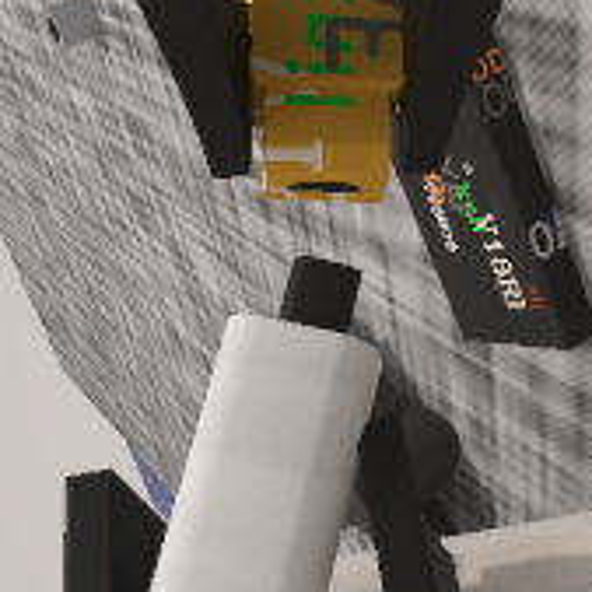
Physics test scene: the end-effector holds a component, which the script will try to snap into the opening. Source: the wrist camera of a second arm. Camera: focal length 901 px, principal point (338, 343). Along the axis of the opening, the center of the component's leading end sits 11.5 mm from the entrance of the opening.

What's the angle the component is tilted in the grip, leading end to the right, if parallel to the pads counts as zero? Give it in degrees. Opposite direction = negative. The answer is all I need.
23
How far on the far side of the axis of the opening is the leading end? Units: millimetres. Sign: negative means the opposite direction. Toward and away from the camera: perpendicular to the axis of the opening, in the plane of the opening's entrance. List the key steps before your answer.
Leading end at (328, 262), opening at (325, 187)
Gap along the axis ≈ 11.5 mm
Pushed straight in, it lands at (327, 152)
Its miss has a component of 35.0 px nearer to the camera
Scale that way ≈ 4.7 px/mm
Offset = 35.0 / 4.7 = 7.4 mm
Final answer: -7.4
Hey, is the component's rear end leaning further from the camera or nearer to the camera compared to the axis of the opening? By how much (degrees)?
Further, 1°
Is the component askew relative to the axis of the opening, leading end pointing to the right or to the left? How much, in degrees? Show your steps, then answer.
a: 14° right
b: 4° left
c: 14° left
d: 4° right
Leading end at (328, 262)
20 mm back along its center line: (273, 470)
If it were straight, that would be at (331, 476)
The difference has a component of 58.0 px to the left
At about 11.51 px/mm, that's 58.0 / 11.51 = 5.0 mm
Its rear end leans asin(5.0 / 20) = 14° that way, so its leading end points to the right
Final answer: a
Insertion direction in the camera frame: [-0.02, -0.96, 0.29]
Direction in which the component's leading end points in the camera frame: [0.24, -0.93, 0.27]
